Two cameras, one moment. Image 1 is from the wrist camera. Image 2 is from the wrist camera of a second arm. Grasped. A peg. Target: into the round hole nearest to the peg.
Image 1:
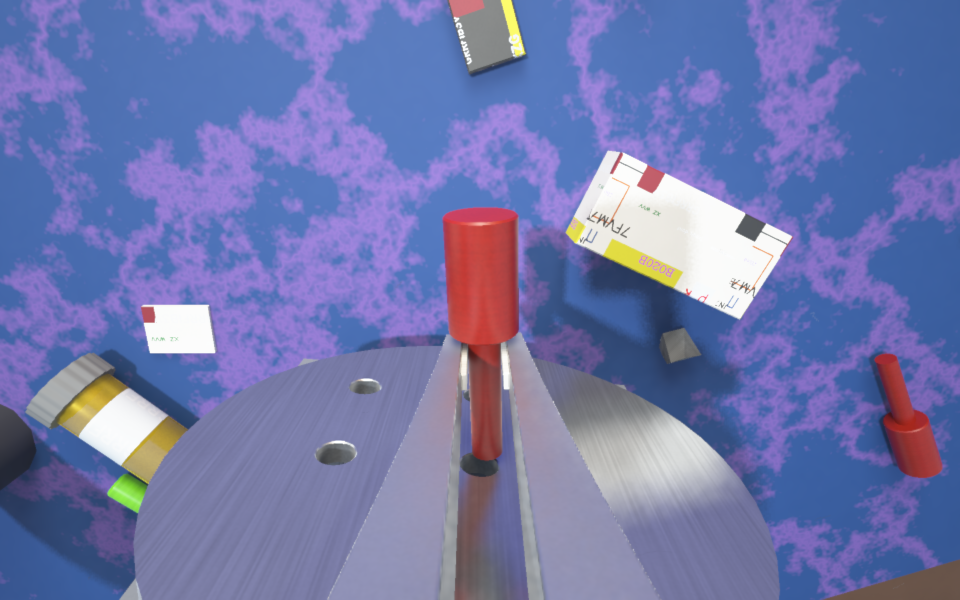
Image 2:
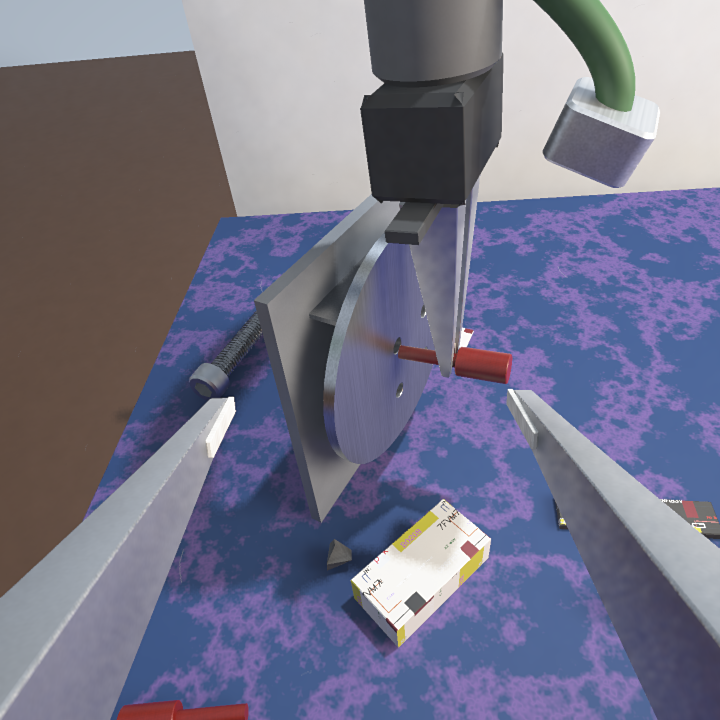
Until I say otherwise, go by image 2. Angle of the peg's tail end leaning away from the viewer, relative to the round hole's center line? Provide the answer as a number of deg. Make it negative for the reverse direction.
2.4
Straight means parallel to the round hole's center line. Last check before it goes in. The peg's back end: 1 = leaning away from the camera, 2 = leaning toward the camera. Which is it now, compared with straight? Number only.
1
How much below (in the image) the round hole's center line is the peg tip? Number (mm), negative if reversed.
3.2
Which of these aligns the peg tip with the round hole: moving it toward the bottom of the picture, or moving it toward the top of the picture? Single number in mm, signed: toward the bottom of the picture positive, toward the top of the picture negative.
-3.2
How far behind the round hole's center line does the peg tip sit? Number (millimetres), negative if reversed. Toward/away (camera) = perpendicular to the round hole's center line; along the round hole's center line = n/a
0.5
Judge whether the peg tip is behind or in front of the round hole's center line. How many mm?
0.5 mm behind
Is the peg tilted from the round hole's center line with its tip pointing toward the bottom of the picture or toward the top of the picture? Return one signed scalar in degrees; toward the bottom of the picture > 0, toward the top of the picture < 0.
7.5
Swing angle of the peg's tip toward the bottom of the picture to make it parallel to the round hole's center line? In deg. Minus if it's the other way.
-7.5
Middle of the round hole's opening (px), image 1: (479, 464)
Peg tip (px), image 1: (487, 450)
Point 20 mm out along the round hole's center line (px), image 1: (486, 400)
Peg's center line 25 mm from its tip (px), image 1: (484, 372)
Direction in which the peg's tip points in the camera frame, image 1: [0.03, 0.93, 0.36]
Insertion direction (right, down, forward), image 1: [-0.09, 0.95, 0.30]
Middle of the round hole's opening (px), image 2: (397, 345)
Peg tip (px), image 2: (400, 351)
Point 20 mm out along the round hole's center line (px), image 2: (426, 354)
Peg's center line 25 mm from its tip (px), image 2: (439, 358)
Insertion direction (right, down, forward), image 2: [-0.87, -0.28, 0.41]
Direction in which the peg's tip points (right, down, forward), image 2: [-0.91, -0.15, 0.38]
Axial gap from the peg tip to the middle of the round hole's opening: 2.8 mm
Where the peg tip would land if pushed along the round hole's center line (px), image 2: (396, 350)
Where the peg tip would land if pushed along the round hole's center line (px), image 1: (486, 458)
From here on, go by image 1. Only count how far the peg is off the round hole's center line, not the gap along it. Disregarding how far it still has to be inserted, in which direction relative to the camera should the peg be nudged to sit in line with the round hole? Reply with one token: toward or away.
toward
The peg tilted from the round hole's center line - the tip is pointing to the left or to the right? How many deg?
6.7° right
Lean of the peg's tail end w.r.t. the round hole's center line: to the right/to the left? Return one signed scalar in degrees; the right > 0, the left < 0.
-6.7
